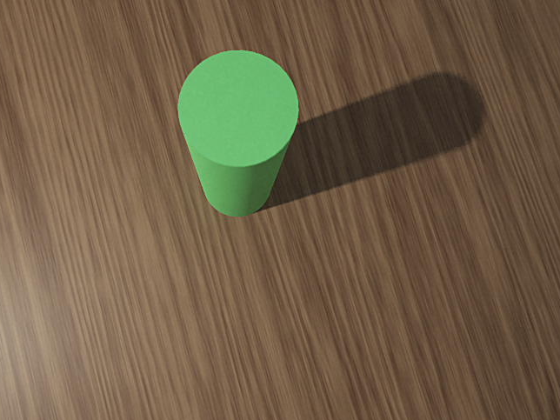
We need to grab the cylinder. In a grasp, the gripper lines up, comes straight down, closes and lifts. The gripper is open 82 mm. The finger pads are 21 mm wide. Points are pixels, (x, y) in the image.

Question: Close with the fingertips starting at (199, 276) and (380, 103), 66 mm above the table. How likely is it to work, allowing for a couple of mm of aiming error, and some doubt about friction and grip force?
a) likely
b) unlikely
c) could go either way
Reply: b
